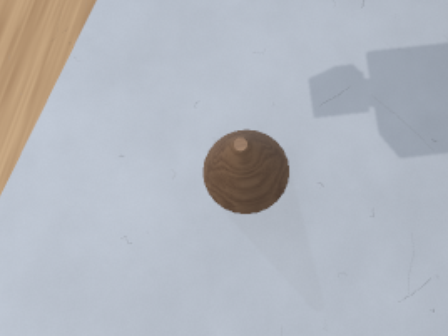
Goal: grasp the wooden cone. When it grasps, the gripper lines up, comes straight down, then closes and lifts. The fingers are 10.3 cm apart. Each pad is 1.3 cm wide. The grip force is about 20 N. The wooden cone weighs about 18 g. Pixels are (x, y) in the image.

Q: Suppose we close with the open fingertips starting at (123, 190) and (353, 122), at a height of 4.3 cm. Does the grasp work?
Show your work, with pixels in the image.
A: Way in: clear.
The fingers overlap it by 0.8 cm from their tips.
Width at the pads: 1.1 cm
Once gripped, the pads press on it about 20° from head-on.
Weight: about 18 g
Center of mass: (244, 164), 0.1 cm horizontally from the middle of where it's gripped
The pads can hold that.
Answer: Yes.
